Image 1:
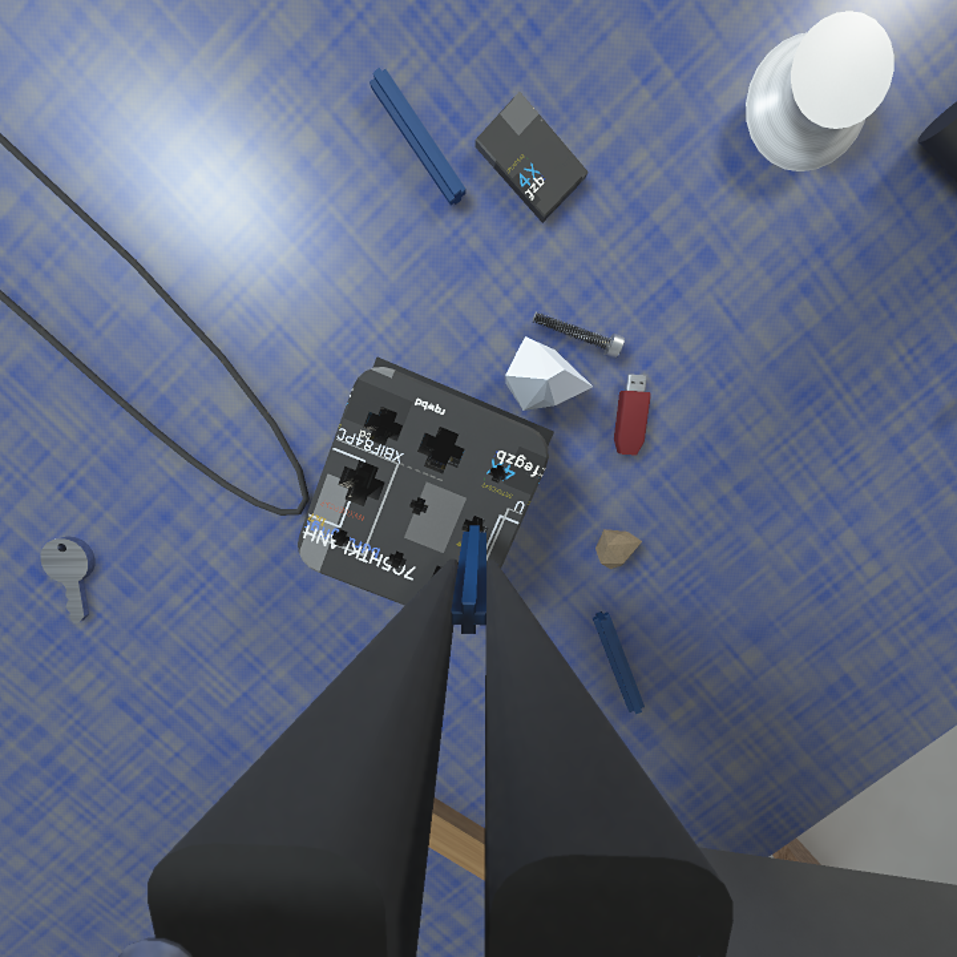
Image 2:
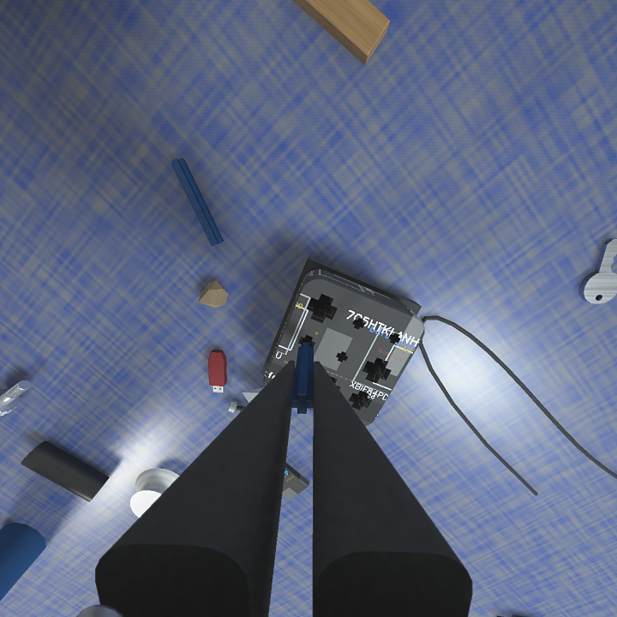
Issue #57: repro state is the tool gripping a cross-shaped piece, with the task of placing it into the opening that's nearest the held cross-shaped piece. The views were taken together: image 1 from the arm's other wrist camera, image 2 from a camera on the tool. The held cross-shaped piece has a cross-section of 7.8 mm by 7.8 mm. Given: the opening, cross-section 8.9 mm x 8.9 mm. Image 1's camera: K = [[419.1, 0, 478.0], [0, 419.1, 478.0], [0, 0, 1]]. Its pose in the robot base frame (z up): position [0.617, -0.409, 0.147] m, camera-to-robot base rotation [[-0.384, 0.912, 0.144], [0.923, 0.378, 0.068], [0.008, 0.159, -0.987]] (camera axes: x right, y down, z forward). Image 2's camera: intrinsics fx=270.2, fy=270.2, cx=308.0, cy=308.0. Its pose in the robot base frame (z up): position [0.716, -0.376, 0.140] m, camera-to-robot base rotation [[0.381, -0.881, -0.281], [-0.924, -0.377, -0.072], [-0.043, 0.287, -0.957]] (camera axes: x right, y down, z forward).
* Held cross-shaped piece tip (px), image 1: [474, 536]
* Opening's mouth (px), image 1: [474, 528]
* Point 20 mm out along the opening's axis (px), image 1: [474, 546]
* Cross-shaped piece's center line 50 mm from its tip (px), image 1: [468, 615]
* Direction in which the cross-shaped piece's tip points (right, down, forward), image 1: [0.02, -0.22, 0.97]
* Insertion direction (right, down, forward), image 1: [-0.01, -0.16, 0.99]
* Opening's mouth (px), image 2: [306, 342]
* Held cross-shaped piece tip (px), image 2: [306, 349]
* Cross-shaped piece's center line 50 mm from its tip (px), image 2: [302, 402]
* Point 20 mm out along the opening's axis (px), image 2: [304, 359]
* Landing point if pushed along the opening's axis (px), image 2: [306, 342]
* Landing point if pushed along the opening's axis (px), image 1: [474, 529]
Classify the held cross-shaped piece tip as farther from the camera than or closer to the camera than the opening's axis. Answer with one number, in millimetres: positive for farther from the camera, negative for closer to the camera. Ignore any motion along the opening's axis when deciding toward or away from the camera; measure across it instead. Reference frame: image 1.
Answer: 0.1
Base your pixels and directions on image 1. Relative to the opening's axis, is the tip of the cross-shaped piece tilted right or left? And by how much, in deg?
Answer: Right, 1°
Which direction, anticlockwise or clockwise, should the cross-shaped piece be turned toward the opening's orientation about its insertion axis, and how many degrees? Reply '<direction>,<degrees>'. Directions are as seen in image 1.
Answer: clockwise,22
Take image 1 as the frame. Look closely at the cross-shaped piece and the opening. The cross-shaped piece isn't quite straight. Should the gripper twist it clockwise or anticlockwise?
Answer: clockwise
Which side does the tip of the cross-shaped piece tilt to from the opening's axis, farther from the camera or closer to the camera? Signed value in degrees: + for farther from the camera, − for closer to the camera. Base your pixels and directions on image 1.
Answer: -4
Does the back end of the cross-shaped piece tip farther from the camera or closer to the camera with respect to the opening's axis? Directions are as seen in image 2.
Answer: Closer
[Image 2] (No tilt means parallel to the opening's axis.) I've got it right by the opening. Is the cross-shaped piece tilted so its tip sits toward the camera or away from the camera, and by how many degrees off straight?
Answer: Tip away from the camera, 4°
